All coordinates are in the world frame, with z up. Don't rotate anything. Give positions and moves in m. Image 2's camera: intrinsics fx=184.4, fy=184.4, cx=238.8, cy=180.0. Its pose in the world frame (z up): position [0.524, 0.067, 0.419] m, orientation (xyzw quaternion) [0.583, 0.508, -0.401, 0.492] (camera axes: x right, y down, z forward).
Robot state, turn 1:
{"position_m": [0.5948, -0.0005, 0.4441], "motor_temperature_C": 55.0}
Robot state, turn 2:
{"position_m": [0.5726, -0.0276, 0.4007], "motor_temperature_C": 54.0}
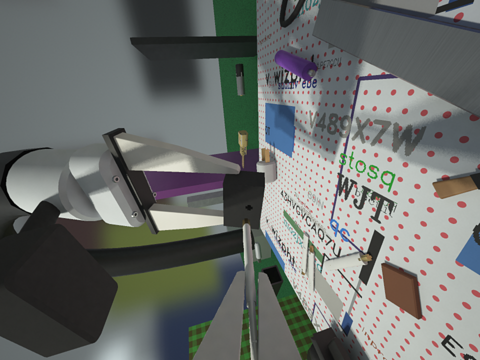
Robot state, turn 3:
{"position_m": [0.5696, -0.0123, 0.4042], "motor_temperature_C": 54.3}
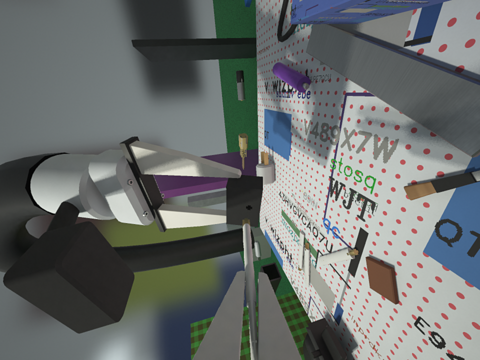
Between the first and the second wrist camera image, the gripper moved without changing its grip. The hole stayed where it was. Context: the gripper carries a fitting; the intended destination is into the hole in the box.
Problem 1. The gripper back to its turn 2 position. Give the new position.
[0.5726, -0.0276, 0.4007]
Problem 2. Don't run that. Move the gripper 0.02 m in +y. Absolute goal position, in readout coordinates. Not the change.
[0.5696, 0.0077, 0.4042]
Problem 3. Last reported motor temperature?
54.3 C
